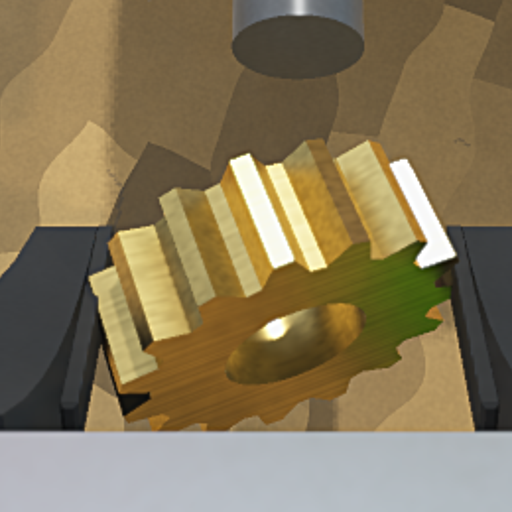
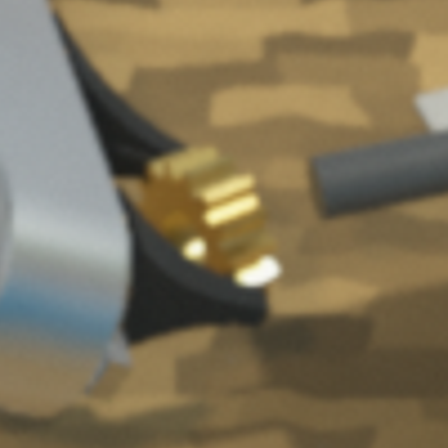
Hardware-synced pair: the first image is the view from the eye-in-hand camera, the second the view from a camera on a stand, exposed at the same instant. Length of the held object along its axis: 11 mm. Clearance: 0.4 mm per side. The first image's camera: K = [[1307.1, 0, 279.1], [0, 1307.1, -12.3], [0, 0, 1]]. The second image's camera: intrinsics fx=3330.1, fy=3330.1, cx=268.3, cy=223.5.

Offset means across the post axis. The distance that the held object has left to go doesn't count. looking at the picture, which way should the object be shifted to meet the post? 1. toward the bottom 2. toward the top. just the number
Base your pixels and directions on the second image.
2
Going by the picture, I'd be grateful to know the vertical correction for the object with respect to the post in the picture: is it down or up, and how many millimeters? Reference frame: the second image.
Up, 3.6 mm
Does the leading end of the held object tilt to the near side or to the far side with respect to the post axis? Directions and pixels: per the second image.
far side
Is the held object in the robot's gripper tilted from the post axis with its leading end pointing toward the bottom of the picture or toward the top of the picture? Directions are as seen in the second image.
up
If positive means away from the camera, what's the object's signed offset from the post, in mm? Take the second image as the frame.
+9.1 mm
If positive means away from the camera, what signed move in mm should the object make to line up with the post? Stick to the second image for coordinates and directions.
-9.1 mm
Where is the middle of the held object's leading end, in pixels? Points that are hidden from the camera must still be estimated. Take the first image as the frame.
(256, 246)
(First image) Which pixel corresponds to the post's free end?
(298, 48)
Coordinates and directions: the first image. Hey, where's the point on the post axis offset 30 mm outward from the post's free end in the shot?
(300, 341)
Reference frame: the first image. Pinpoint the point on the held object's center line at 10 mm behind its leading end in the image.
(291, 334)
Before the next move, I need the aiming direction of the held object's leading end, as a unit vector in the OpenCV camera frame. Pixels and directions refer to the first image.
[-0.35, -0.72, 0.59]
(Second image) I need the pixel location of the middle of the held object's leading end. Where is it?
(227, 225)
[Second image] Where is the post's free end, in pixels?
(315, 189)
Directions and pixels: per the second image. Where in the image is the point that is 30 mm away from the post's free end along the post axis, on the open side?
(172, 219)
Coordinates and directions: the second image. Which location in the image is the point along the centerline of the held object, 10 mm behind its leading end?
(188, 241)
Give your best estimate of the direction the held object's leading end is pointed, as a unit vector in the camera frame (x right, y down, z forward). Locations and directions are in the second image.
[0.81, -0.32, 0.49]
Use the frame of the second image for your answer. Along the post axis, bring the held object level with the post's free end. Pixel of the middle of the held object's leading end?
(311, 208)
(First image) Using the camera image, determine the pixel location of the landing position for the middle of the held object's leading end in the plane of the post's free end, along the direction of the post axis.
(257, 88)
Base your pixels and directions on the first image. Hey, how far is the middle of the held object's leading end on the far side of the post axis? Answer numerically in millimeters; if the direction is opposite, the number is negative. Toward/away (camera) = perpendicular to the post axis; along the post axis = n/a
8.8
